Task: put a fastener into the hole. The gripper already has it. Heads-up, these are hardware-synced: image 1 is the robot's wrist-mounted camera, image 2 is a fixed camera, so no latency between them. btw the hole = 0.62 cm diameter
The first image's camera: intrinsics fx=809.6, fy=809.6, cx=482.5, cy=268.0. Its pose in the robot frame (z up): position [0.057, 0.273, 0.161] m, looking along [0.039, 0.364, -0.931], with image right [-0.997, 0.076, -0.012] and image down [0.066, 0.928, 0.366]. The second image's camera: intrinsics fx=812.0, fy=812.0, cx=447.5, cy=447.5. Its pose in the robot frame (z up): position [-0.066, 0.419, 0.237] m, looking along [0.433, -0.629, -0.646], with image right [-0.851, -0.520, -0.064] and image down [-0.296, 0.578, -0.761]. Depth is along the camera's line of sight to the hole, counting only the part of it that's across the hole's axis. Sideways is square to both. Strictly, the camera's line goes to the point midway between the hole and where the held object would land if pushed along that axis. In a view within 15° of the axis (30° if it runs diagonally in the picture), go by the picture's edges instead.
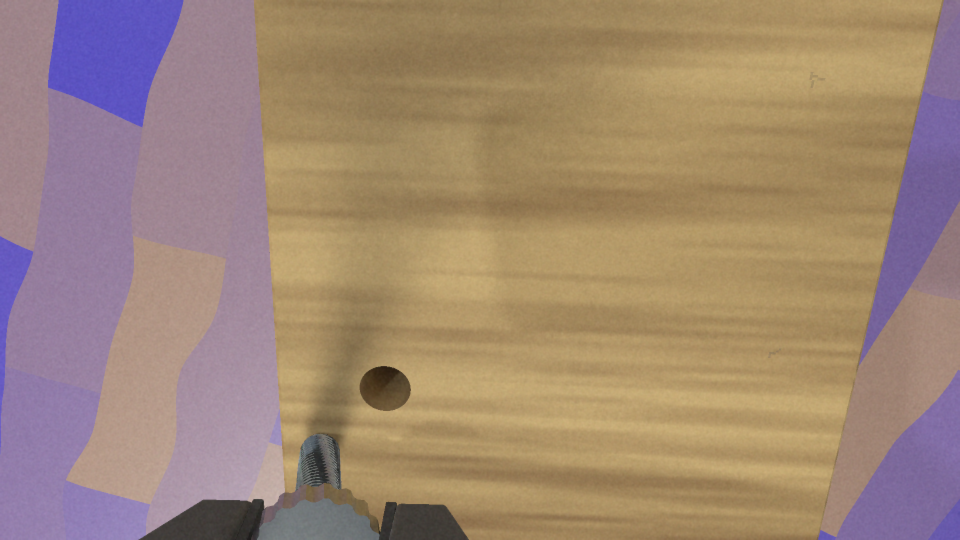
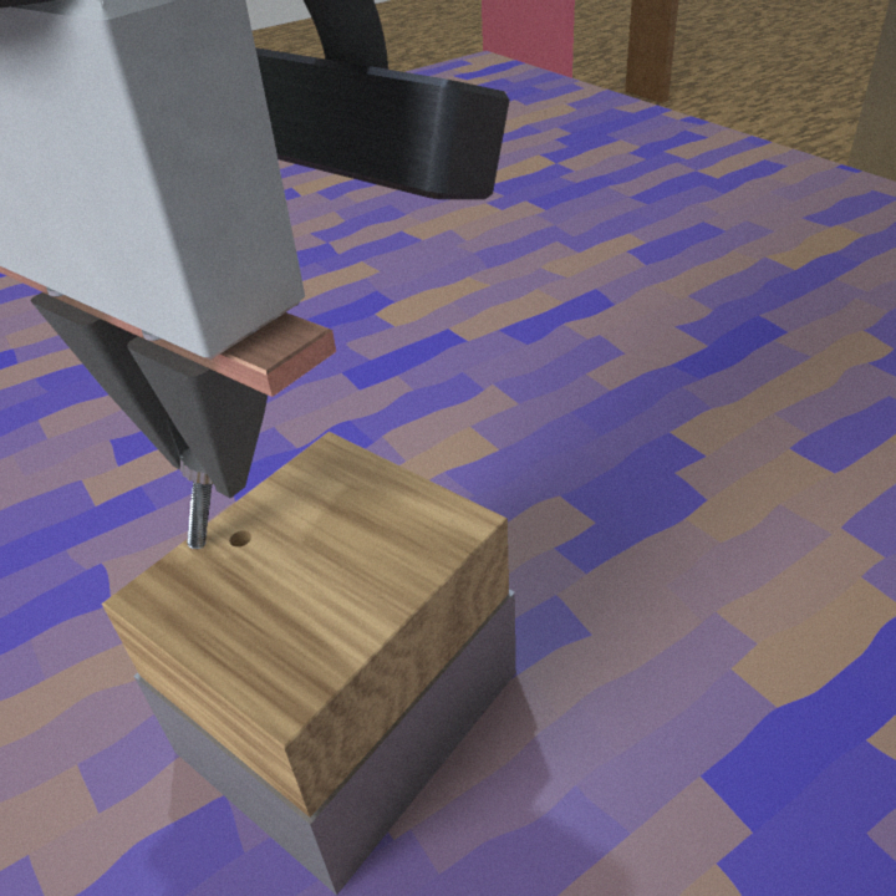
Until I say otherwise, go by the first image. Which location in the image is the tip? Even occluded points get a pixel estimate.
[319, 451]
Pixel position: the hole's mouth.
[385, 388]
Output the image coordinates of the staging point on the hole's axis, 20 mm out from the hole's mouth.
[359, 491]
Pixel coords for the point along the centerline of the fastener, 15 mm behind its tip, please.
[318, 498]
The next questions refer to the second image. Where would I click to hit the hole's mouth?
[240, 538]
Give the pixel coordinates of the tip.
[196, 543]
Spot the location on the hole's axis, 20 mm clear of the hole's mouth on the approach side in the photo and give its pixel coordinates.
[223, 486]
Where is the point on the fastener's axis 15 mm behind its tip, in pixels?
[200, 502]
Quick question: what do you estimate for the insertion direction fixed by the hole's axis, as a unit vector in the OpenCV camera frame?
[0.06, 0.76, 0.65]
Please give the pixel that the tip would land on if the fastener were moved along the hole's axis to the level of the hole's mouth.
[197, 545]
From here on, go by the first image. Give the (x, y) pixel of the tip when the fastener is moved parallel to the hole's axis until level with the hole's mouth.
[321, 447]
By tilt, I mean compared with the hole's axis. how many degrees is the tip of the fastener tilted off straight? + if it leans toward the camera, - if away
-18°
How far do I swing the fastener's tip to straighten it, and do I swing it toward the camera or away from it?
18°, toward the camera
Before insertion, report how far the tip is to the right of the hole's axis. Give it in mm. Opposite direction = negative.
-5
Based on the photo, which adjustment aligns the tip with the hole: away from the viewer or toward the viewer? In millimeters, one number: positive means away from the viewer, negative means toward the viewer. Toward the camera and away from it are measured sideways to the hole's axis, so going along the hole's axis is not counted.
-11
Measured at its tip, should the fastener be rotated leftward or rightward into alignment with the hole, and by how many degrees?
Rightward, 6°
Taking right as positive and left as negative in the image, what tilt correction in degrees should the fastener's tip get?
6°
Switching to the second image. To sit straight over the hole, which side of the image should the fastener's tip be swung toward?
Right
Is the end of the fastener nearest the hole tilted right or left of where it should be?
left
